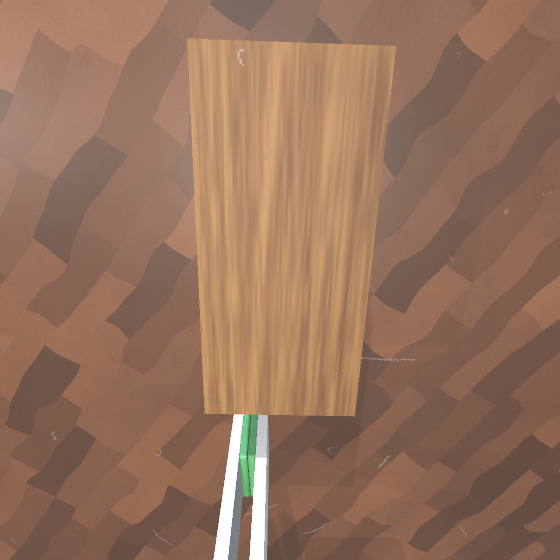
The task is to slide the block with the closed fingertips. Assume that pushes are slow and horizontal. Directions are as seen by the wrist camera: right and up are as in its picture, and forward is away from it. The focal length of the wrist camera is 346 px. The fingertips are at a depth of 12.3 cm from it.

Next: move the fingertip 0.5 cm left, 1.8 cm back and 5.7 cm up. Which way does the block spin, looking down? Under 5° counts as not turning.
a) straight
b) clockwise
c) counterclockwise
b
